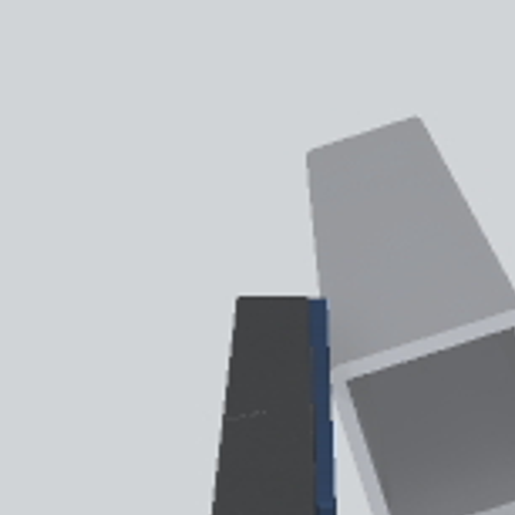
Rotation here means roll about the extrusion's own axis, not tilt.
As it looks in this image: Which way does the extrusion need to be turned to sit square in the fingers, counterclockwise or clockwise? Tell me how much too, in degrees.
clockwise, 18 deg
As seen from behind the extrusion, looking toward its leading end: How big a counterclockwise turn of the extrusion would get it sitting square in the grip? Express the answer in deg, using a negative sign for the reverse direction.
-18
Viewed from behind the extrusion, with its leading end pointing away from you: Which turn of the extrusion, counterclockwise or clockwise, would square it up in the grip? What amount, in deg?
clockwise, 18 deg
